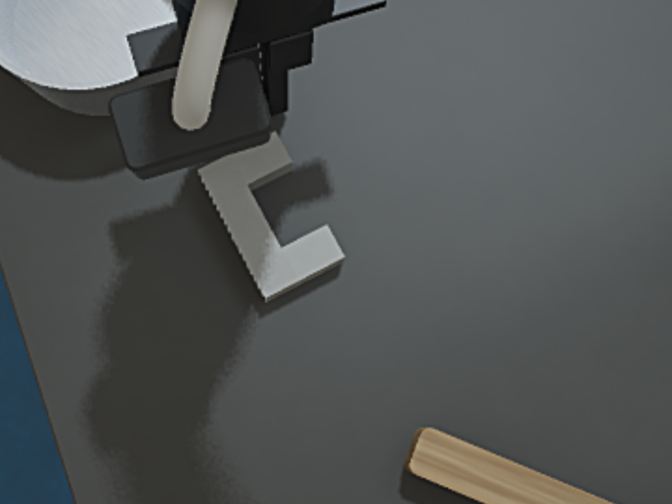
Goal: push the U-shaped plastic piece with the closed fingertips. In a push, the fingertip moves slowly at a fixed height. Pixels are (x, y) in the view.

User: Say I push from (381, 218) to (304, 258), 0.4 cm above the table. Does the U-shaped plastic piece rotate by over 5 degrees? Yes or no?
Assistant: Yes
